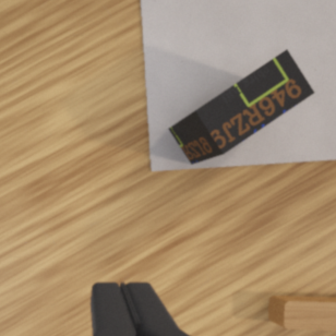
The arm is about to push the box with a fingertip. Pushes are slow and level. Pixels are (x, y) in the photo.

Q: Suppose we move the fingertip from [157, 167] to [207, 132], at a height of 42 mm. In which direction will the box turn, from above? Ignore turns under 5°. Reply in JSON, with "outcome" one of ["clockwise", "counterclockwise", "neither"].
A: {"outcome": "neither"}

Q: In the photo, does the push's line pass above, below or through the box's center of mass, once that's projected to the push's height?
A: Through it

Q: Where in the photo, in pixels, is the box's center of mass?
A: [234, 112]
